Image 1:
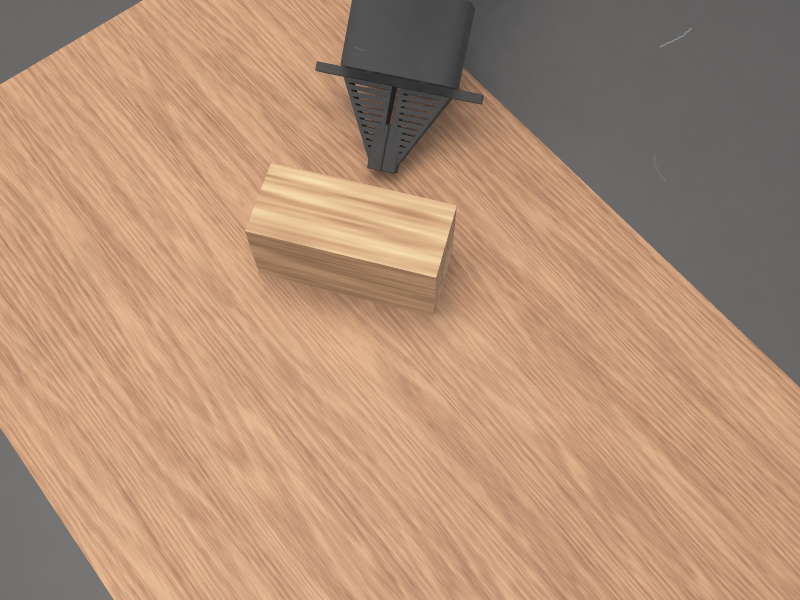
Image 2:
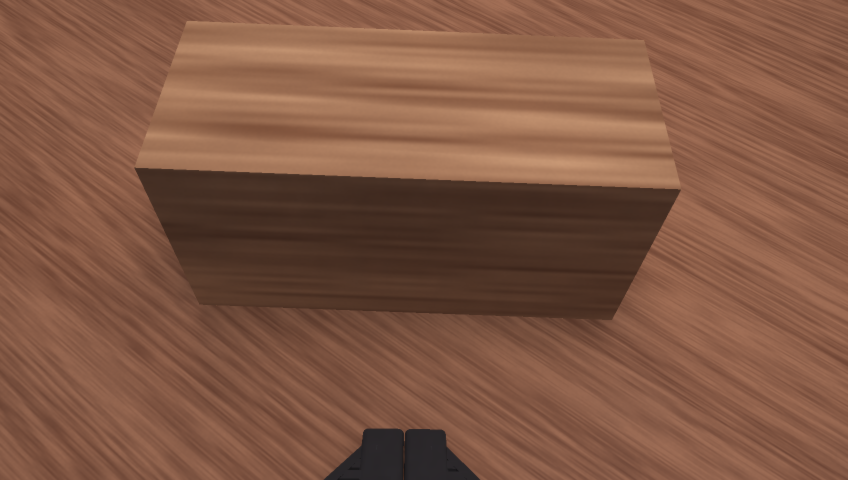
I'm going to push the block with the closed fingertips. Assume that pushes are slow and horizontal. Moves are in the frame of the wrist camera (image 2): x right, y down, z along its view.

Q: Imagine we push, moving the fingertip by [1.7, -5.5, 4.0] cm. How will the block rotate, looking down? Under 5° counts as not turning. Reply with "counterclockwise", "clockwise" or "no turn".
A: counterclockwise
